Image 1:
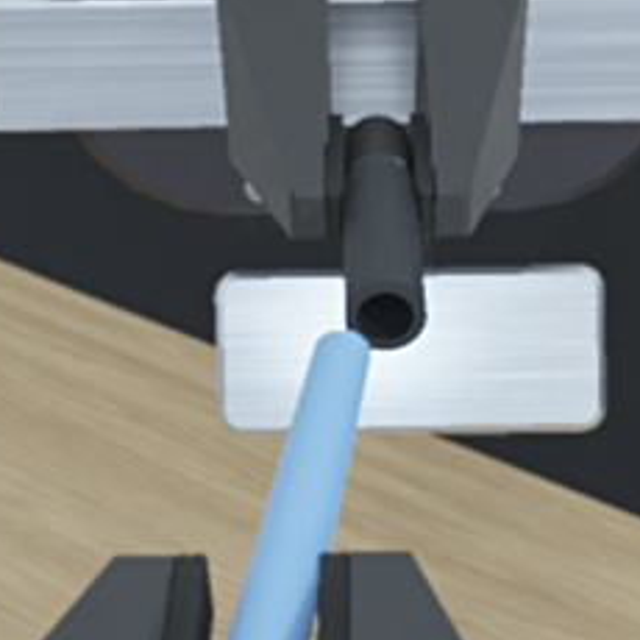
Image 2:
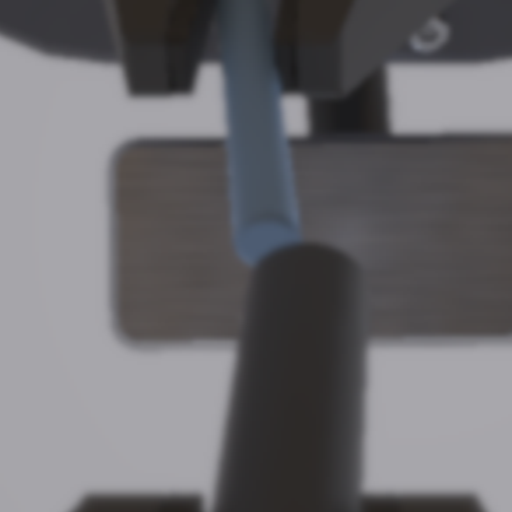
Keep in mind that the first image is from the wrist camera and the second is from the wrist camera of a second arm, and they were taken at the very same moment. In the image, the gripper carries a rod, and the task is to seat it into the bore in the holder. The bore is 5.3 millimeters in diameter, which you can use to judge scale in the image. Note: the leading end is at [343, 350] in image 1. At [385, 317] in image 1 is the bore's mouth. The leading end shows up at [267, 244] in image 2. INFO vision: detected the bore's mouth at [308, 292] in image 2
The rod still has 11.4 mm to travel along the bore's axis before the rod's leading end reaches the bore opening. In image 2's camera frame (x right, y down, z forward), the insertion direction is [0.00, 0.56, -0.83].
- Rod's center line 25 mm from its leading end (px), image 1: [284, 580]
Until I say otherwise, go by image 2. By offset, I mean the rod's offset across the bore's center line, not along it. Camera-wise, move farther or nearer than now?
Nearer
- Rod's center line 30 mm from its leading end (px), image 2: [247, 48]
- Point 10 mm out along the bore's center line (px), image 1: [388, 383]
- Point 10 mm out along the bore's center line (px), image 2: [317, 203]
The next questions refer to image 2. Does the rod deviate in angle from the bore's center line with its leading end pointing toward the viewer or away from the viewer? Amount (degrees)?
Toward, 1.2°
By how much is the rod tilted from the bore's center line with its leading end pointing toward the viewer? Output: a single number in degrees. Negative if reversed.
1.2
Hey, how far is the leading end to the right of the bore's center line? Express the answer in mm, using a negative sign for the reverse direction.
-3
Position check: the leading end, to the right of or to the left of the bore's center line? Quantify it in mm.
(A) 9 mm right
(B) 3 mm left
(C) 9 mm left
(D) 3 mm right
B
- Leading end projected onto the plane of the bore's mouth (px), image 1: [343, 276]
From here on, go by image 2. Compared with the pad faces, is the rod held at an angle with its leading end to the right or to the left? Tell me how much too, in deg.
Right, 8.2°
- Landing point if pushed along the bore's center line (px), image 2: [252, 347]
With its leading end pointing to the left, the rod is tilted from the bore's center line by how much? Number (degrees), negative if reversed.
-8.1
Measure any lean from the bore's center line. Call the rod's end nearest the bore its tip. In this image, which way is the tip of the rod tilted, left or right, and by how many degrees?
Right, 8.1 degrees
